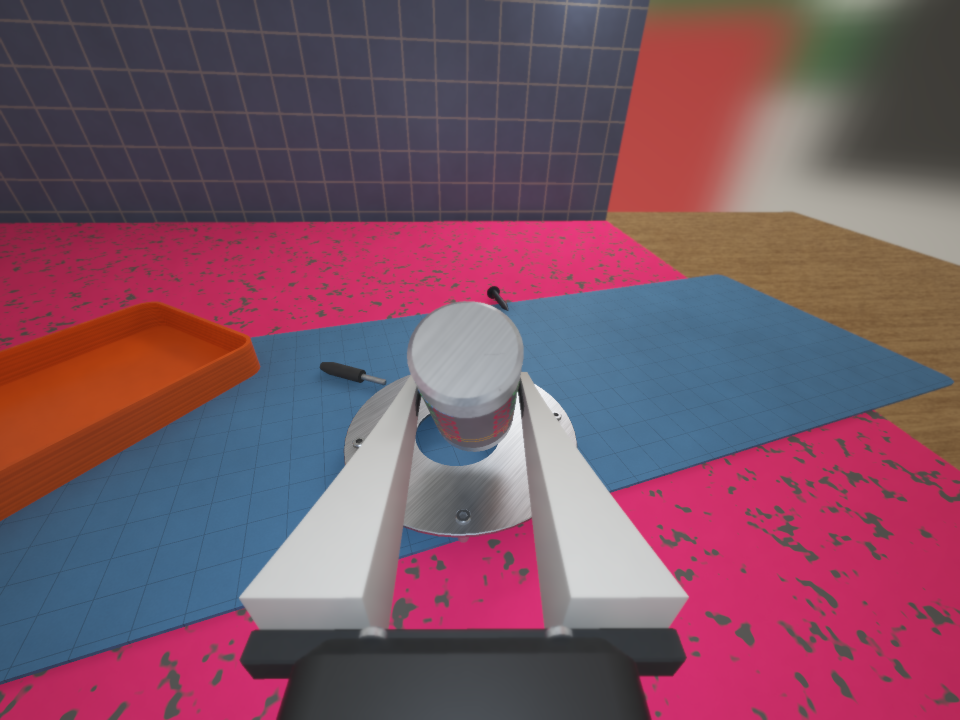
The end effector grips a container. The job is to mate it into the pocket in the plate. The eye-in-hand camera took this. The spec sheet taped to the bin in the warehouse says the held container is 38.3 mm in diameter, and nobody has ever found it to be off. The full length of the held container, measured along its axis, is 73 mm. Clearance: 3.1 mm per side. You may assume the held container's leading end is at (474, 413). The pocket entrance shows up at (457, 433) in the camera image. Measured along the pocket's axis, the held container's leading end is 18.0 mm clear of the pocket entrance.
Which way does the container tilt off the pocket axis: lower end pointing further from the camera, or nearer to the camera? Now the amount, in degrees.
31 deg further
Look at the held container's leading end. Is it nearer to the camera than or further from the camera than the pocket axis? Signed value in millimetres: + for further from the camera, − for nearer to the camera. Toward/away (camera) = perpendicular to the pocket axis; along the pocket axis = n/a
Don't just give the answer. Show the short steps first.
Lower end at (474, 413), pocket at (457, 433)
Gap along the axis ≈ 18.0 mm
Pushed straight in, it lands at (473, 439)
Its miss has a component of 6.6 px nearer to the camera
Scale that way ≈ 1.38 px/mm
Offset = 6.6 / 1.38 = 4.8 mm
Final answer: -4.8
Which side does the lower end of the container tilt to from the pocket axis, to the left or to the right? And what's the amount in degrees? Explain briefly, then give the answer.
Lower end at (474, 413)
50 mm back along its center line: (468, 374)
If it were straight, that would be at (476, 323)
The difference has a component of 8.1 px to the left
At about 2.52 px/mm, that's 8.1 / 2.52 = 3.2 mm
Its top leans asin(3.2 / 50) = 4° that way, so its lower end points to the right
Final answer: 4 deg right
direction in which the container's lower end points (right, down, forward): [0.03, 0.41, 0.91]
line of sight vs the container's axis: 17 deg
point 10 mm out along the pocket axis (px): (457, 419)
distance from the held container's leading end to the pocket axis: 9.6 mm
